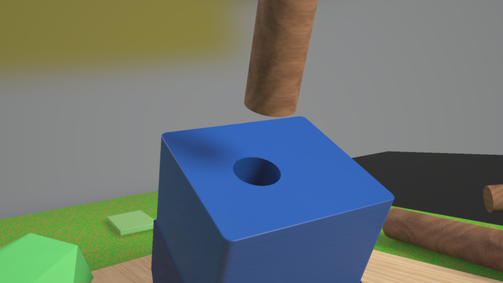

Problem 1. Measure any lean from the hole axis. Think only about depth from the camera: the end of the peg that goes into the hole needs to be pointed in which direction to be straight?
Away from the camera

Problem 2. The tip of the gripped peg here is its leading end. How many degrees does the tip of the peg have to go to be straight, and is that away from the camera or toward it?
3°, away from the camera

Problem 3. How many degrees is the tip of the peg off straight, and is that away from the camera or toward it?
3°, toward the camera
